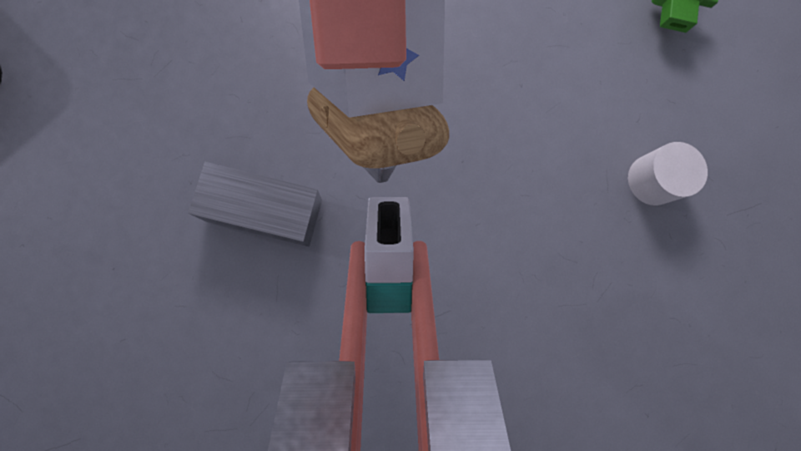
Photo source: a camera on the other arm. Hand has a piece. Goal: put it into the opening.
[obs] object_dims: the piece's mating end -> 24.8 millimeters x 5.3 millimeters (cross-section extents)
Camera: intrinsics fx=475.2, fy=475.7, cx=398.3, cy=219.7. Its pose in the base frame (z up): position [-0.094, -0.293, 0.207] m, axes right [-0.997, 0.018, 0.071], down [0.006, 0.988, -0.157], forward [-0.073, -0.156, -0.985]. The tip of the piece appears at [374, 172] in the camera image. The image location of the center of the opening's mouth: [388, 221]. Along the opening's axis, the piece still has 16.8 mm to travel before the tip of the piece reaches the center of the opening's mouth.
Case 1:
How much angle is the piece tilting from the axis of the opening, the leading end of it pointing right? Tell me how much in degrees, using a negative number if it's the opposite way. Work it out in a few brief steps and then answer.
Leading end at [374, 172]
20 mm back along its center line: [370, 105]
If it were straight, that would be at [372, 105]
The difference has a component of 2.5 px left
At about 3.65 px/mm, that's 2.5 / 3.65 = 0.7 mm
Its rear end leans asin(0.7 / 20) = 2° that way, so its leading end points right
=> 2
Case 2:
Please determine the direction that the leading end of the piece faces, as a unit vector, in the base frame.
[-0.06, 0.78, -0.62]
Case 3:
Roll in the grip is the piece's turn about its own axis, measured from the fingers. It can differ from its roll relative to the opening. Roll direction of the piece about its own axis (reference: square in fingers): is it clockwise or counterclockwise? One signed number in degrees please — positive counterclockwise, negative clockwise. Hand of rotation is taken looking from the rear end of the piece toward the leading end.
22
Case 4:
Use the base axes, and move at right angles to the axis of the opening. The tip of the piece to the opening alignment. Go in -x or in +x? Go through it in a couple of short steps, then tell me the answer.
Move right ≈ 4.3 mm, along [-1.00, 0.00, 0.04]
Move away from the camera ≈ 0.1 mm, along [-0.03, -0.63, -0.77]
x: 4.3 × -1.0 + 0.1 × -0.03 = -4.3 mm
=> -x
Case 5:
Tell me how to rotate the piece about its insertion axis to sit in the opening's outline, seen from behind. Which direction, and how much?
Clockwise, 22 degrees
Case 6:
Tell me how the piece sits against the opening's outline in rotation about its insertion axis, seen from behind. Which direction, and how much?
Counterclockwise, 22 degrees
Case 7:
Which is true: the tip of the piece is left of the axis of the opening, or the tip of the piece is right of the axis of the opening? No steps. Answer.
left
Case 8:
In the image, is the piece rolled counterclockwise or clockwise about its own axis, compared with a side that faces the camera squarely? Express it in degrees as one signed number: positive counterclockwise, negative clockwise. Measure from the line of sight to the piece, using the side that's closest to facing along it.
19
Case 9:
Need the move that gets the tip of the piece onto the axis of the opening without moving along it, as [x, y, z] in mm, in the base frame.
[-4.3, -0.1, 0.1]
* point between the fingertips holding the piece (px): [366, 46]
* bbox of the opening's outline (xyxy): [379, 202, 398, 243]
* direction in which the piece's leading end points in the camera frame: [0.03, 0.87, 0.49]
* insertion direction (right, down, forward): [-0.01, 0.86, 0.50]
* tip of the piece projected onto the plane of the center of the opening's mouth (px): [375, 221]
